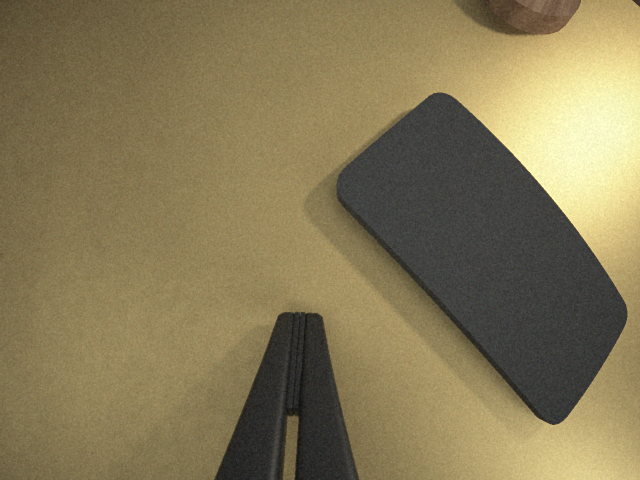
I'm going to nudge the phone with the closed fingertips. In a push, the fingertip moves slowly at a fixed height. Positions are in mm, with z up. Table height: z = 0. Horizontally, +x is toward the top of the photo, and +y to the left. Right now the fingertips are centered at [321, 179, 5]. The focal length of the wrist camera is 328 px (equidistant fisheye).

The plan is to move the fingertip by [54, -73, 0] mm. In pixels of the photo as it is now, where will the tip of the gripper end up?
[470, 184]

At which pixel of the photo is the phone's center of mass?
[511, 260]

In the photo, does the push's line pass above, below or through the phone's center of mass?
Above it

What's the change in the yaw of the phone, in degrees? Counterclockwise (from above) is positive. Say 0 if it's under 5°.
-29
